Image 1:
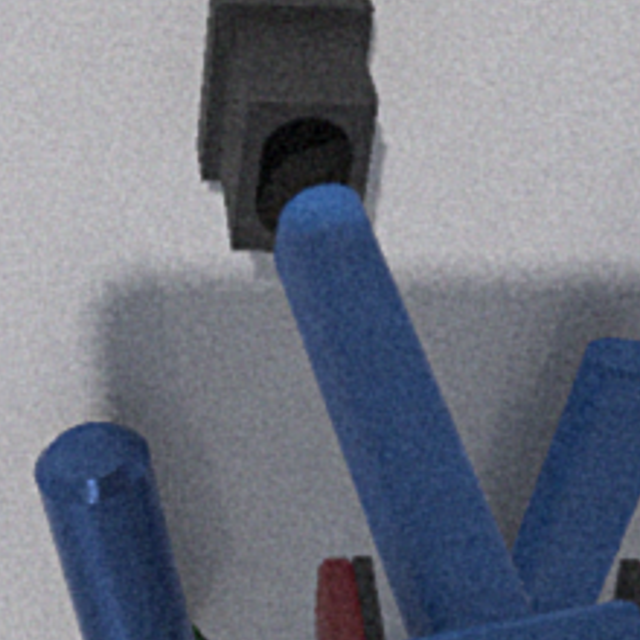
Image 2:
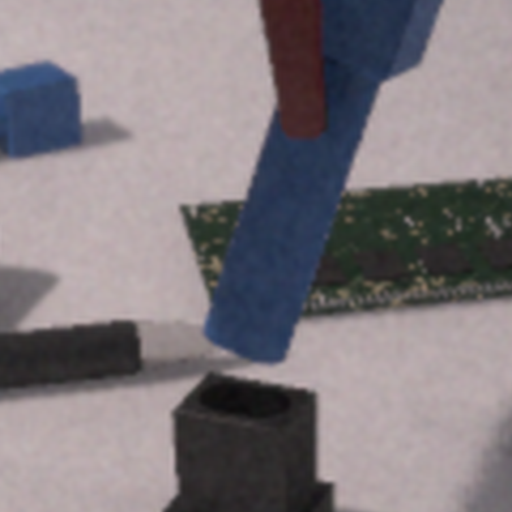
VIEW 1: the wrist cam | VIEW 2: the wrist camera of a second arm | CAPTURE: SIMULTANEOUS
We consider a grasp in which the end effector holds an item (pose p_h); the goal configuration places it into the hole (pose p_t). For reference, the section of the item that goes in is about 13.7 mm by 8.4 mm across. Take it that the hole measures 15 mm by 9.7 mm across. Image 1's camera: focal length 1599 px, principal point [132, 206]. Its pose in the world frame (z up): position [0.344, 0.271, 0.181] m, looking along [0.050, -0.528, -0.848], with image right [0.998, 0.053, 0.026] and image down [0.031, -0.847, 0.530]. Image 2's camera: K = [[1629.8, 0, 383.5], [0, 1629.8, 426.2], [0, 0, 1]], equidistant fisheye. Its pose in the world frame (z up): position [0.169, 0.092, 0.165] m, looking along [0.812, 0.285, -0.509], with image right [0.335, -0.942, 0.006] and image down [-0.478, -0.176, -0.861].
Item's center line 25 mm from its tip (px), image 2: [292, 199]

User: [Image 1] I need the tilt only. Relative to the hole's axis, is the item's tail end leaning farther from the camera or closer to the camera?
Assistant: Farther

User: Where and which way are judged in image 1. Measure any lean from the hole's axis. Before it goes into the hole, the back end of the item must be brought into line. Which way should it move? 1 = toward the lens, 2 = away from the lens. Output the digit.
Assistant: 1
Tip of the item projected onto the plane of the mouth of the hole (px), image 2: [244, 399]
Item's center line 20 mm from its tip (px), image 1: [377, 389]
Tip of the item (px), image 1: [314, 227]
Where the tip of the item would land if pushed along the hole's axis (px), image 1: [304, 180]

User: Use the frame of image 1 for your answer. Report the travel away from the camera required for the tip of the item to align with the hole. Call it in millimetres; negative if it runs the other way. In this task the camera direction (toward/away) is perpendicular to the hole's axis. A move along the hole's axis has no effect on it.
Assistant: 0.0
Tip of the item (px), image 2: [242, 348]
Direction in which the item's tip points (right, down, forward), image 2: [-0.32, 0.86, 0.39]

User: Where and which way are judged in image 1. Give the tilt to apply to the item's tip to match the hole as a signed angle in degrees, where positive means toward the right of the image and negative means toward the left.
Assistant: +7°

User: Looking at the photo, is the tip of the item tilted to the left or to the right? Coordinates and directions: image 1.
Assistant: To the left.
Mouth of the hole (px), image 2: [244, 399]
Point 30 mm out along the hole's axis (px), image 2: [237, 223]

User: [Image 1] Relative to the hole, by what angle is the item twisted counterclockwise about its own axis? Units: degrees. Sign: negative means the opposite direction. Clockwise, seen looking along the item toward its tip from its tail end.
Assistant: 3
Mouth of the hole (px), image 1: [303, 179]
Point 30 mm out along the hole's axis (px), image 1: [343, 355]
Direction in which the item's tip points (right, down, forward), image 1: [-0.21, -0.73, 0.65]
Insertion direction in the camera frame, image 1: [-0.03, -0.53, 0.85]
